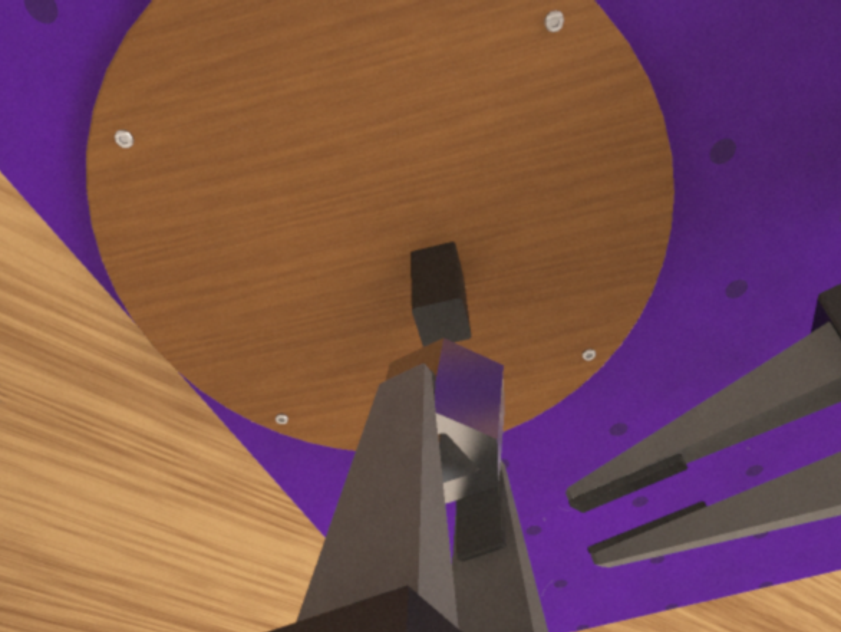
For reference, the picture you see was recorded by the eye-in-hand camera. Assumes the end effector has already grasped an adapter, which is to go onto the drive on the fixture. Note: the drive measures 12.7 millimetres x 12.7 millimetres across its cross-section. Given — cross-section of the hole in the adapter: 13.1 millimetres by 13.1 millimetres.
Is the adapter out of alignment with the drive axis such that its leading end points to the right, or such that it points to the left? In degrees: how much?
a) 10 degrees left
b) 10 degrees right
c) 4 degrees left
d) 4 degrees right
b

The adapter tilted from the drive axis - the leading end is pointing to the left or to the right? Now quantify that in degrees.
Right, 10 degrees
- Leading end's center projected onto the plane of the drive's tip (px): (443, 330)
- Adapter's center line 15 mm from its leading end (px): (440, 435)
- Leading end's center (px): (448, 387)
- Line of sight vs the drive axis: 36 degrees
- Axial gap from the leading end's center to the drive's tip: 22 mm

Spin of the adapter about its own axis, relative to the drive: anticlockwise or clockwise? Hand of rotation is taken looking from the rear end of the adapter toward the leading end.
Anticlockwise

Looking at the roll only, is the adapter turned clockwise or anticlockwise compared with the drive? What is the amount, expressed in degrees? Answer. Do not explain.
Anticlockwise, 21 degrees
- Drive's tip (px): (442, 324)
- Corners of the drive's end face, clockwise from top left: (410, 309), (461, 297), (472, 338), (423, 349)

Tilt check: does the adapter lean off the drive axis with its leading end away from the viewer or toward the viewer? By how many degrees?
Toward, 2 degrees

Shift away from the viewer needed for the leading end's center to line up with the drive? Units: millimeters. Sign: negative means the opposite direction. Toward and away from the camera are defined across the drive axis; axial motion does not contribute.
-2
